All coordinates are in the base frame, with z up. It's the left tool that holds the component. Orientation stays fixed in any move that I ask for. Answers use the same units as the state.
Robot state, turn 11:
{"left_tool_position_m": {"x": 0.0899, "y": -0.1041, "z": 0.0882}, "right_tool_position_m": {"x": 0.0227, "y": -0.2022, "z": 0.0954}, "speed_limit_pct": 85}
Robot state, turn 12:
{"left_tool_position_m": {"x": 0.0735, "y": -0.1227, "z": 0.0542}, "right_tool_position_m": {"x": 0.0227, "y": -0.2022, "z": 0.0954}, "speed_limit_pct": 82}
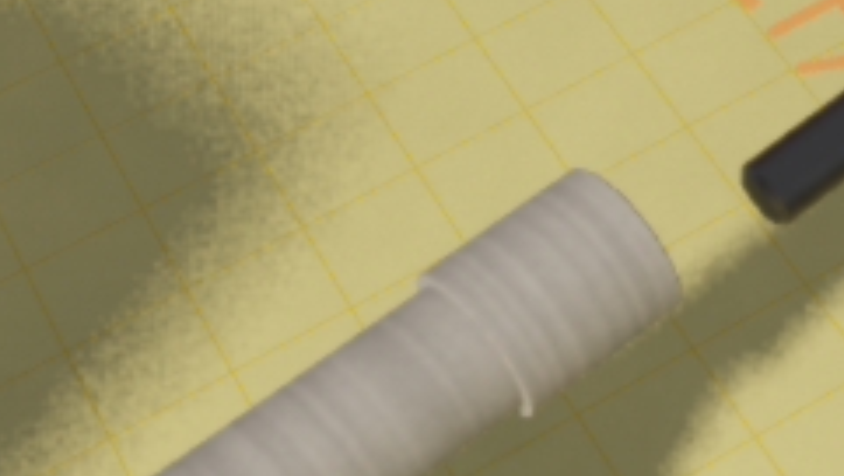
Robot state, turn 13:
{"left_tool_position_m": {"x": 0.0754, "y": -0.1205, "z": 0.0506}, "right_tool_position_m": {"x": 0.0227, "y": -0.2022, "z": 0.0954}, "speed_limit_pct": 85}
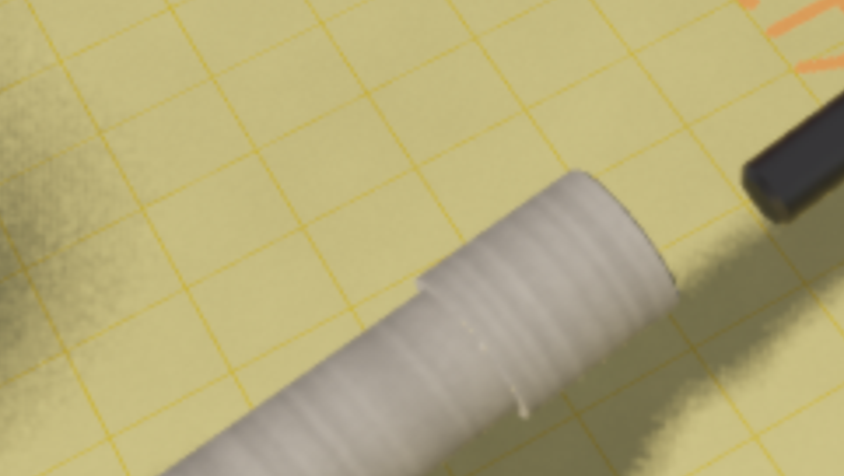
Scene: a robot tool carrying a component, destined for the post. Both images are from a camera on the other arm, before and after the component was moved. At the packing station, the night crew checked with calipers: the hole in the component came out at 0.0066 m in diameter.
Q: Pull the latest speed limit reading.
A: 85%
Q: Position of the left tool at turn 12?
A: {"x": 0.0735, "y": -0.1227, "z": 0.0542}
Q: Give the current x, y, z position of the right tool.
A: {"x": 0.0227, "y": -0.2022, "z": 0.0954}
